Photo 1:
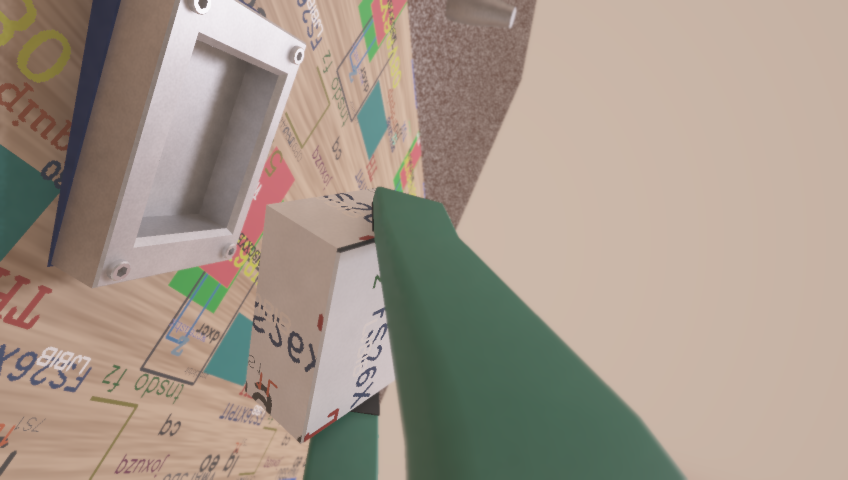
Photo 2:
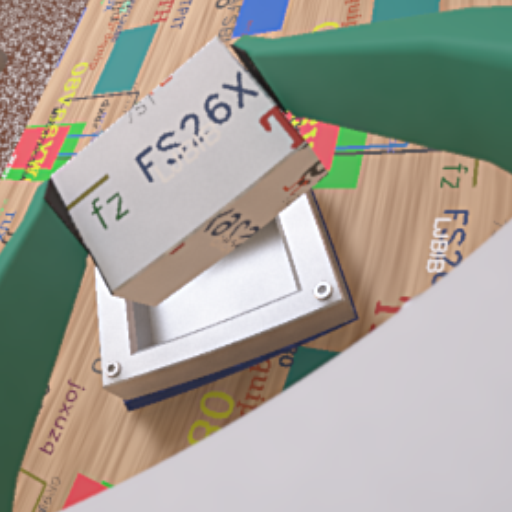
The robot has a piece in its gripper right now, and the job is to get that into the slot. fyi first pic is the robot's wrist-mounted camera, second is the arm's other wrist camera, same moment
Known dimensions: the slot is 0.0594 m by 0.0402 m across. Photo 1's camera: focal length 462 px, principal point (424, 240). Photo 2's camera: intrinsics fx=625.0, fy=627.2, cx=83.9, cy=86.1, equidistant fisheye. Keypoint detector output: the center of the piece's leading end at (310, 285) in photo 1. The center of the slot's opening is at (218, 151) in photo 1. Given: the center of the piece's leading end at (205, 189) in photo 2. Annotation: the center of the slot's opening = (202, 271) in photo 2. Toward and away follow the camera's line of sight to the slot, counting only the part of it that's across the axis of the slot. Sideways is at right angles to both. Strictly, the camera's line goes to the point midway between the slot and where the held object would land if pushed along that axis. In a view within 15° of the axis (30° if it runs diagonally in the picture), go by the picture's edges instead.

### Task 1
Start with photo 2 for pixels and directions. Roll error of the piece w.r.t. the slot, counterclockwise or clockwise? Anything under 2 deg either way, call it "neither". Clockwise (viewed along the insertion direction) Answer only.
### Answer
counterclockwise
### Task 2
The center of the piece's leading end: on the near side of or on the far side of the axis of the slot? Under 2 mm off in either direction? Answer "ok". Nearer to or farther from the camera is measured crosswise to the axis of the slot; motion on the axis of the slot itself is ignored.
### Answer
near side
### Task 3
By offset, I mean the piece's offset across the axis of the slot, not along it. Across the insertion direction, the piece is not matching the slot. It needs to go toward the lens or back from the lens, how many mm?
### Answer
Back from the lens, 16.1 mm.
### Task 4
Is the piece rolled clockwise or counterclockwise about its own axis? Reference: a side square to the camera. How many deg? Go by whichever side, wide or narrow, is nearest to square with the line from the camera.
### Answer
18 deg clockwise
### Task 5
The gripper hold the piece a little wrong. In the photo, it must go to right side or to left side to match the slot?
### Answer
Left side
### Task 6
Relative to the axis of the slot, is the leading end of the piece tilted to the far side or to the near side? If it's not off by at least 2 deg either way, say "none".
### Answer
far side
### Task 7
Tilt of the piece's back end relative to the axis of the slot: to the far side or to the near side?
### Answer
near side
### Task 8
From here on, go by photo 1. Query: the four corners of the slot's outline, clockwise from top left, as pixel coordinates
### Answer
(201, 41), (283, 77), (230, 230), (141, 240)
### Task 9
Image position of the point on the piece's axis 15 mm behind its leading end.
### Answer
(345, 310)
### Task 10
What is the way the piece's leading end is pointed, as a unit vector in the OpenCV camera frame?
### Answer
[-0.78, -0.42, 0.47]
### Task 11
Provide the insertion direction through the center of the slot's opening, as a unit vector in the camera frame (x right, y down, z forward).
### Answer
[-0.88, -0.43, 0.19]
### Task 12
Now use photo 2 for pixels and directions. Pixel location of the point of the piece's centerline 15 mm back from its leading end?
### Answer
(183, 174)
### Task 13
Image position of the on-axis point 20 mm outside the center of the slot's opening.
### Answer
(177, 246)
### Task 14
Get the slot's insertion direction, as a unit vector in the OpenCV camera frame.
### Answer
[0.55, 0.63, 0.55]
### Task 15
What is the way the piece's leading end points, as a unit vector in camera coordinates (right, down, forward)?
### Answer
[0.53, 0.40, 0.75]
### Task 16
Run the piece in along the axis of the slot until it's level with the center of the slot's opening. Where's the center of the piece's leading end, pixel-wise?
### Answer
(266, 265)
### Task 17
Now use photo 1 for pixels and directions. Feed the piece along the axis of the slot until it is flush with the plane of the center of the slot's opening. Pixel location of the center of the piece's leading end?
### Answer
(180, 216)
